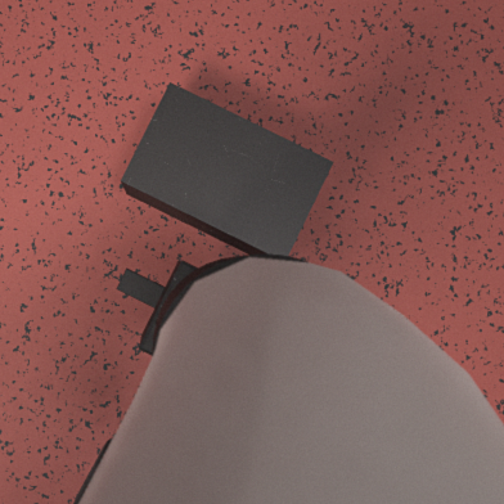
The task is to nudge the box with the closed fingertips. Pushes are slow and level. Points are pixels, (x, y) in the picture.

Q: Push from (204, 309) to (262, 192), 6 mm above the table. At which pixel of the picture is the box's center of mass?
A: (221, 179)

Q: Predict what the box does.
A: It slides, and turns counterclockwise by about 30° (seen from above).
